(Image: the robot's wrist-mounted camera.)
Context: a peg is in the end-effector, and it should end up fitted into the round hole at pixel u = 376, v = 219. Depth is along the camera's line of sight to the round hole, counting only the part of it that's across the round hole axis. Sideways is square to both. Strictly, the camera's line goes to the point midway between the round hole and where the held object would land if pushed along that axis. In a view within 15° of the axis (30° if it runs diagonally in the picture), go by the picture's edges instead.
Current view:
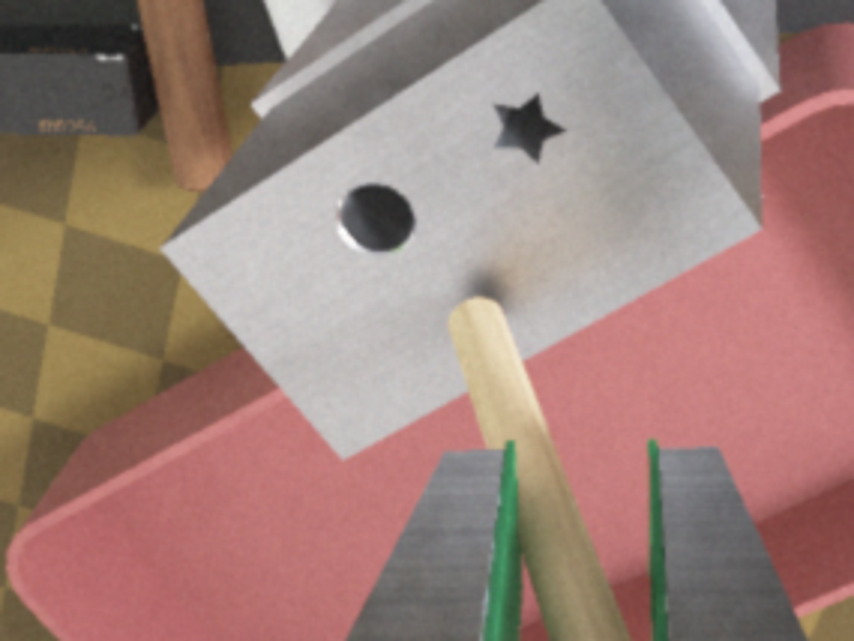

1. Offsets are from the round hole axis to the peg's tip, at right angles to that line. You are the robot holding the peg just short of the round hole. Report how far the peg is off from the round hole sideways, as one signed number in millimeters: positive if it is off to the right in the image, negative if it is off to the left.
+13 mm

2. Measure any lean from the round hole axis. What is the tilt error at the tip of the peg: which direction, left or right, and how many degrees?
Left, 20°

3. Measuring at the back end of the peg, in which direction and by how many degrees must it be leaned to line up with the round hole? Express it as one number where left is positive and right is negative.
+20°

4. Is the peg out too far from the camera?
Yes

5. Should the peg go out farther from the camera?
No

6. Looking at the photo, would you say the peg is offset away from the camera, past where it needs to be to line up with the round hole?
Yes
